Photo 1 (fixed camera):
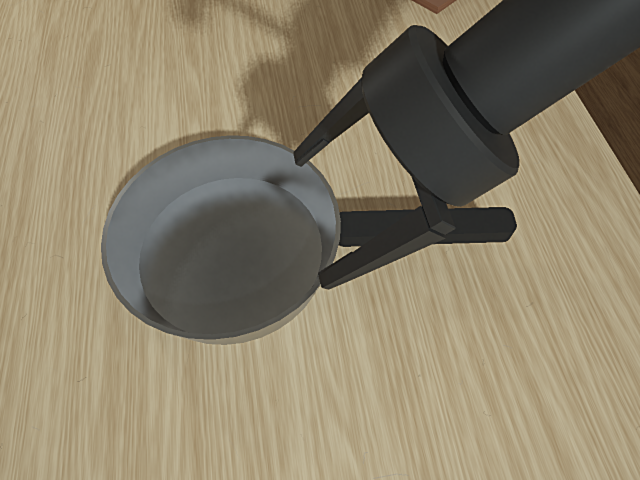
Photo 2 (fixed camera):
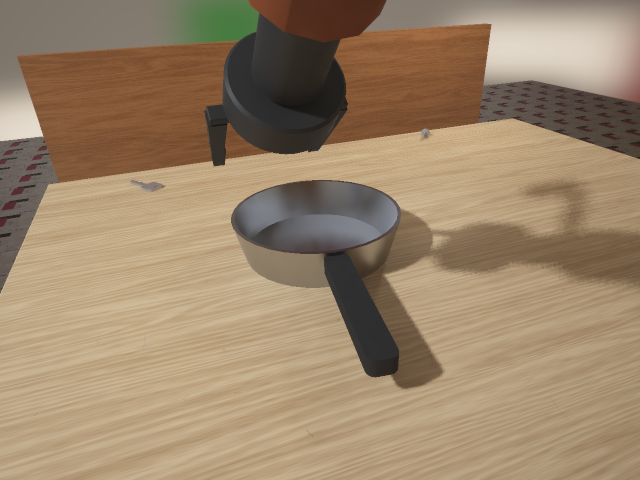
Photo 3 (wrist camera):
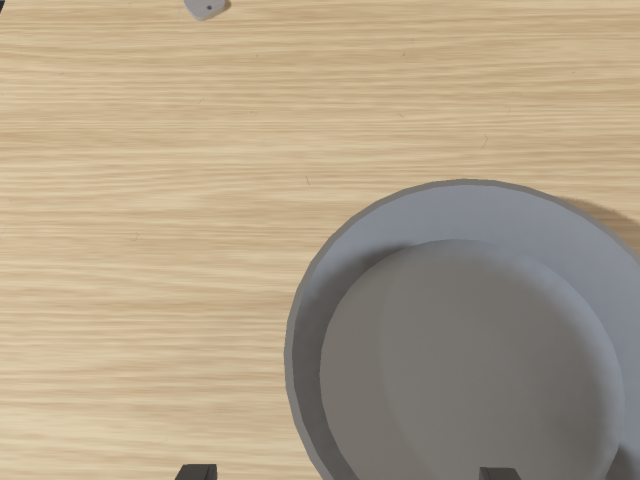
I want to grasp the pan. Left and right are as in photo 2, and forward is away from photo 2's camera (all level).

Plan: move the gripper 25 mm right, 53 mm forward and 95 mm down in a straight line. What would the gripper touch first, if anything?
Nothing
